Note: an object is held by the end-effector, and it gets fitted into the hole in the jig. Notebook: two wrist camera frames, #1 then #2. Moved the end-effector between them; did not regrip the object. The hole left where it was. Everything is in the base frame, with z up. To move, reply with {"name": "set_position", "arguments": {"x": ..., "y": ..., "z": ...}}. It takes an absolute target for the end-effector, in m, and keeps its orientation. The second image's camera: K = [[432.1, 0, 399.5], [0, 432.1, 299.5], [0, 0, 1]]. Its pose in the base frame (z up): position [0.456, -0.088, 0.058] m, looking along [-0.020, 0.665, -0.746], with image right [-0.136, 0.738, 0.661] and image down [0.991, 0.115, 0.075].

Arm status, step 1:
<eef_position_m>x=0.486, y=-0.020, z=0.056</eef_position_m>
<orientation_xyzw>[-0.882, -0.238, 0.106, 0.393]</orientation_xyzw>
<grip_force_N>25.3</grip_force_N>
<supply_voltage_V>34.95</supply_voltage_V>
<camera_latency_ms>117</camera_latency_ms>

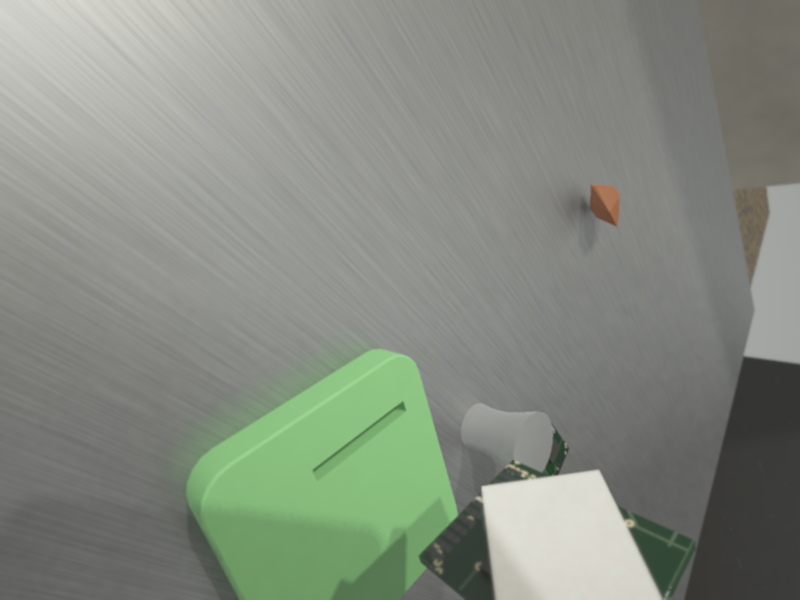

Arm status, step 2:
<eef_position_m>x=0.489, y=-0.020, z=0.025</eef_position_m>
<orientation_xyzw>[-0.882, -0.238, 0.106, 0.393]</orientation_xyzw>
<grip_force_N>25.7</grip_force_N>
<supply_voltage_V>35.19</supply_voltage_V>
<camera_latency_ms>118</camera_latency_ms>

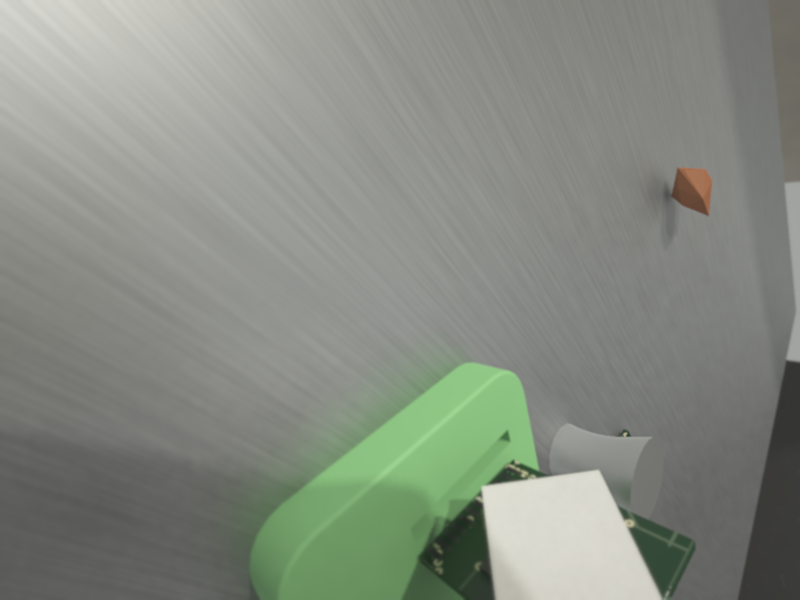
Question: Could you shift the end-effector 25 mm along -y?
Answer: {"name": "set_position", "arguments": {"x": 0.489, "y": -0.045, "z": 0.025}}
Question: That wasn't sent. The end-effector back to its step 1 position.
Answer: {"name": "set_position", "arguments": {"x": 0.486, "y": -0.020, "z": 0.056}}
